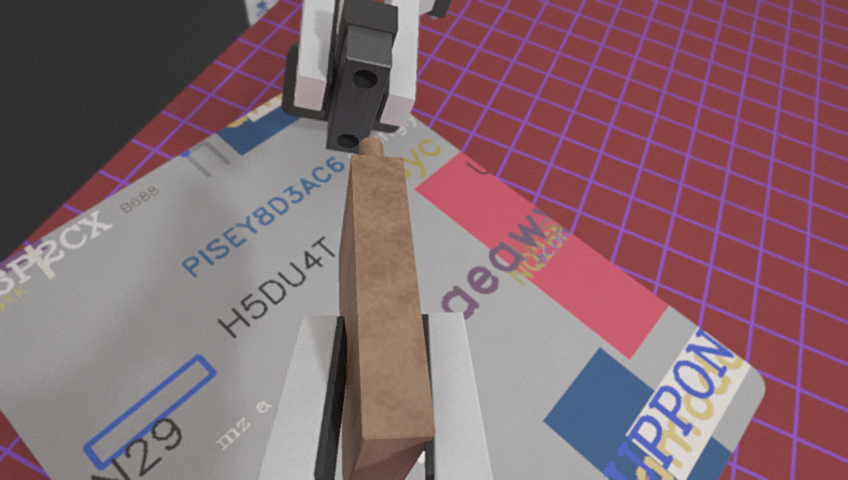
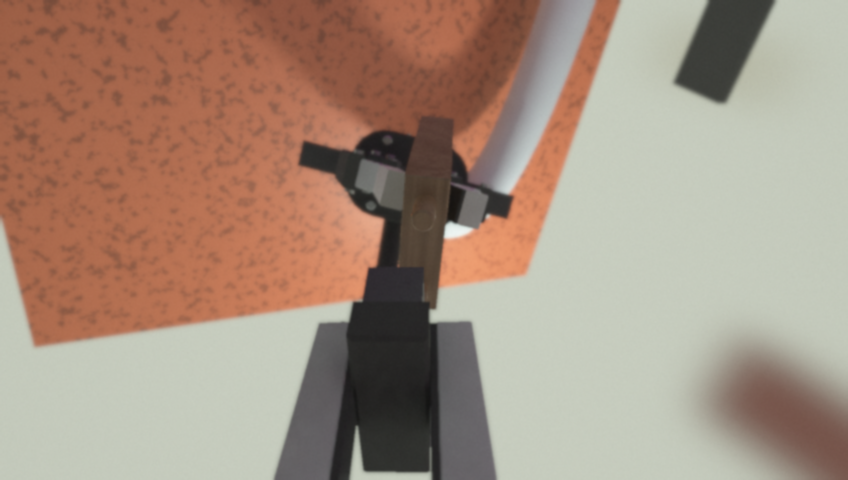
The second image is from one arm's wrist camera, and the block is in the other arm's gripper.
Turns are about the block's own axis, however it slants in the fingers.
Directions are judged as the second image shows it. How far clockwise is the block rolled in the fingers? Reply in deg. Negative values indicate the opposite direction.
-11
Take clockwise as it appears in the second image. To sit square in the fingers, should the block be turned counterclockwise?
No
